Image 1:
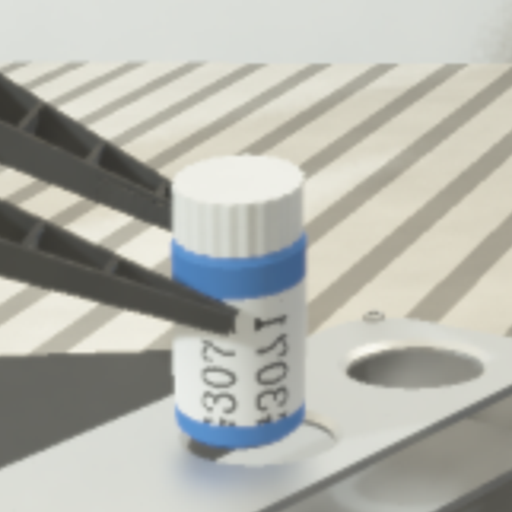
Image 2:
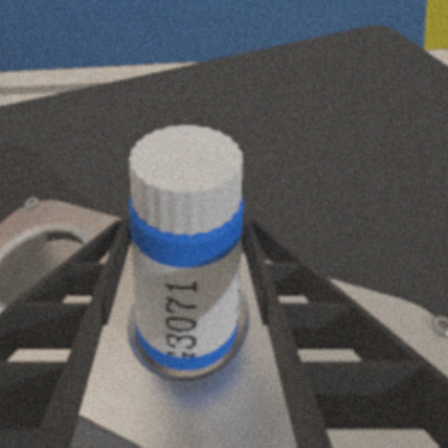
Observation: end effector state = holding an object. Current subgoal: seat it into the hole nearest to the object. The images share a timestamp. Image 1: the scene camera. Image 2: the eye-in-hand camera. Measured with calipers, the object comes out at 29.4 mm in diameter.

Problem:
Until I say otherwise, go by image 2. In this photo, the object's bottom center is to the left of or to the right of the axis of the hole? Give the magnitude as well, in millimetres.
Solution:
left, 0.9 mm
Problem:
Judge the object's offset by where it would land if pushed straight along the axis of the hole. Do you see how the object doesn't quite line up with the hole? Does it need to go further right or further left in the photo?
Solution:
It needs to go further right.
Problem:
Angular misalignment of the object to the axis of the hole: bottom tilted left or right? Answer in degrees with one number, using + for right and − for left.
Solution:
-8
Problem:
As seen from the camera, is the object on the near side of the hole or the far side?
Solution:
near
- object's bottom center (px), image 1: [240, 422]
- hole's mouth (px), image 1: [260, 435]
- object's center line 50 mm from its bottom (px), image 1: [238, 219]
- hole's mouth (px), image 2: [188, 317]
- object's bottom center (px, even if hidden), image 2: [186, 325]
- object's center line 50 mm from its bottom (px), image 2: [186, 186]
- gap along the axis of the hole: 2.8 mm
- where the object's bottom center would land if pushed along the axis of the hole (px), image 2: [187, 332]
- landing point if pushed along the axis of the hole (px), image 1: [240, 434]
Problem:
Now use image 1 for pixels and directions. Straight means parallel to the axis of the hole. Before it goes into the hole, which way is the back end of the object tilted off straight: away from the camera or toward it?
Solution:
The back end is tilted 8° toward the camera.
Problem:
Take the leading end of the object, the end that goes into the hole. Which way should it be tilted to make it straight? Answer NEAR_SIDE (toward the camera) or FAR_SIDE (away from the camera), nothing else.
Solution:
NEAR_SIDE
